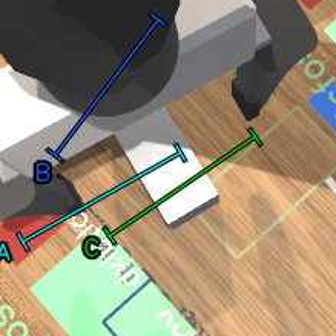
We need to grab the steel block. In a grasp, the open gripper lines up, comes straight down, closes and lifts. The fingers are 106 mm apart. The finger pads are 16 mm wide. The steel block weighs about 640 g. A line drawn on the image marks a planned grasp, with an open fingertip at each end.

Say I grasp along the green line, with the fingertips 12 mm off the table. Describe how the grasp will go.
It's held firmly, and lifts cleanly.
